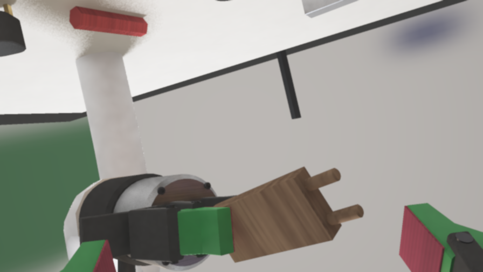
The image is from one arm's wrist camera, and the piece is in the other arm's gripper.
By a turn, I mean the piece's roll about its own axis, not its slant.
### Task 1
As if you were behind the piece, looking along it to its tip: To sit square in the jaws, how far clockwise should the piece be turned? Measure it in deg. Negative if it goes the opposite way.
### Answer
-26
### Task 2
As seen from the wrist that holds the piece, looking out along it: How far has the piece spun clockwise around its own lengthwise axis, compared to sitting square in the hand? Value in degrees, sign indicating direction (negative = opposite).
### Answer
26
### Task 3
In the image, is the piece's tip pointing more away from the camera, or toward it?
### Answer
toward
